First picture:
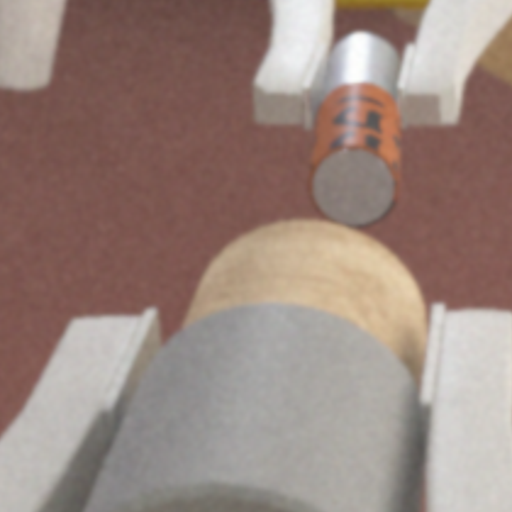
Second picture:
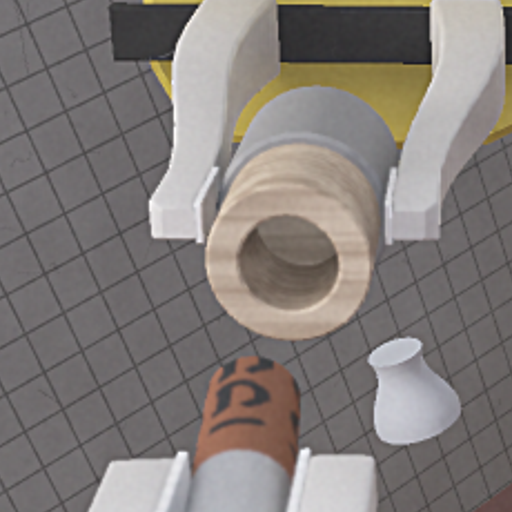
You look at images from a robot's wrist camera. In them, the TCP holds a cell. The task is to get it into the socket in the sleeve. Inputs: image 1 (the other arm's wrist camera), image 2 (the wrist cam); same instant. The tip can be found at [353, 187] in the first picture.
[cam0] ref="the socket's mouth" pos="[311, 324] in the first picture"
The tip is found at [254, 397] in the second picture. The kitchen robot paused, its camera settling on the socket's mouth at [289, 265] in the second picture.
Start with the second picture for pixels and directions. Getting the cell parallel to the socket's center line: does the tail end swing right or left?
Left
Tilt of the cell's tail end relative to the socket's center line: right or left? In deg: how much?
Right, 4 degrees
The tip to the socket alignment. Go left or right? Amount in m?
Left, 0.001 m
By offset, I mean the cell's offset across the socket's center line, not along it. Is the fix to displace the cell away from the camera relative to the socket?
No
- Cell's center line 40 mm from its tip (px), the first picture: [363, 79]
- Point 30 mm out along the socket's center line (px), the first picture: [344, 202]
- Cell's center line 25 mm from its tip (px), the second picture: [241, 502]
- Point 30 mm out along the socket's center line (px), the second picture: [262, 350]
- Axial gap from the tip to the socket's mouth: 0.039 m
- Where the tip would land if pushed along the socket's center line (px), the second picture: [290, 279]
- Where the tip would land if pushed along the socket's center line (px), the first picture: [312, 343]
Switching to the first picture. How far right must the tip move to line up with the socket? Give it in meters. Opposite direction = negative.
-0.001
